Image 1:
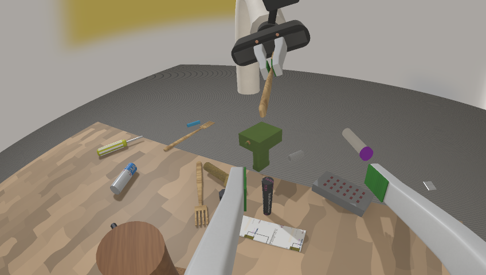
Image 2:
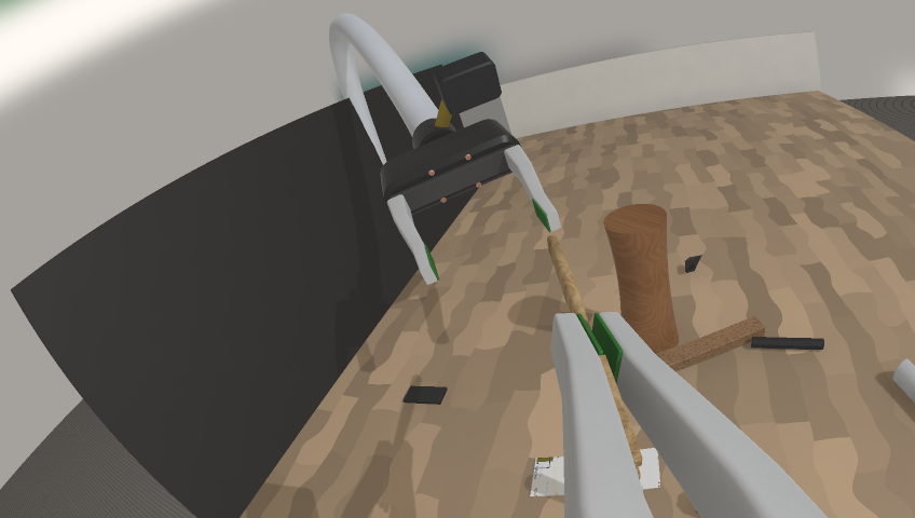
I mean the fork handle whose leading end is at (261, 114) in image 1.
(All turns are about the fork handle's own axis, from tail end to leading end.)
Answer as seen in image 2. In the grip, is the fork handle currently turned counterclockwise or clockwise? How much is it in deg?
11 degrees counterclockwise

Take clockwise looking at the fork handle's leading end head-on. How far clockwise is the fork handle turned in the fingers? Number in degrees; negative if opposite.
+11

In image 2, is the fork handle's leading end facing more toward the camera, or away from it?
away

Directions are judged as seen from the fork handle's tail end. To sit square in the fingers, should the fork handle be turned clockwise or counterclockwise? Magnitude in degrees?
11 degrees clockwise
